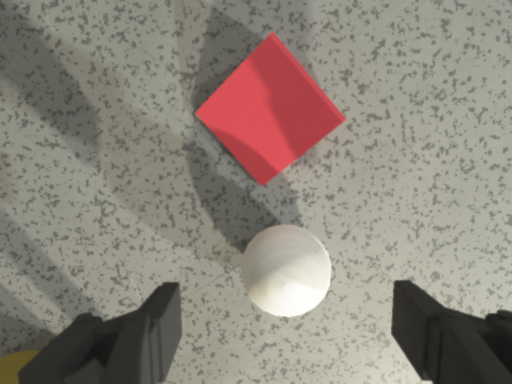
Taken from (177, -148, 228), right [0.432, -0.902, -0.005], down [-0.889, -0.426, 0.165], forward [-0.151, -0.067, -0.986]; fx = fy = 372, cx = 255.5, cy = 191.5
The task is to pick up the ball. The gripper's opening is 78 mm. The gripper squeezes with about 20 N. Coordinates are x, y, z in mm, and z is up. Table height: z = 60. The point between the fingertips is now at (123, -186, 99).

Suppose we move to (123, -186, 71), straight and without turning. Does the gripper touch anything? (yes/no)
no
